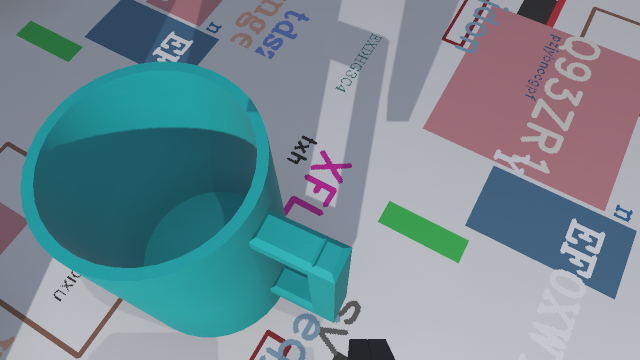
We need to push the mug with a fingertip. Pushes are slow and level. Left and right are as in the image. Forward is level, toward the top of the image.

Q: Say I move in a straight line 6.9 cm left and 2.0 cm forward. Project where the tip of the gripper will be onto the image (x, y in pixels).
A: [133, 280]

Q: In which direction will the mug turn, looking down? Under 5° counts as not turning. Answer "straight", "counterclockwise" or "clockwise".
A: clockwise

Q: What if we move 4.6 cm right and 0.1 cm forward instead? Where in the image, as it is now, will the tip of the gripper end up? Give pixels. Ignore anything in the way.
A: [532, 346]

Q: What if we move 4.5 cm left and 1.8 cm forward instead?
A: [214, 287]

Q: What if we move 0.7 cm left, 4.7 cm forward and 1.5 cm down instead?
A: [339, 213]

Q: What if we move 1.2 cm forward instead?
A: [365, 309]

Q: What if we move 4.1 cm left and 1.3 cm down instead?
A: [229, 356]

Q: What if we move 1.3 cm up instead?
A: [370, 344]

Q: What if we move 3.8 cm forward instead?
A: [362, 222]

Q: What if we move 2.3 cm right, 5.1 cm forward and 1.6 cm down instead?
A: [423, 204]
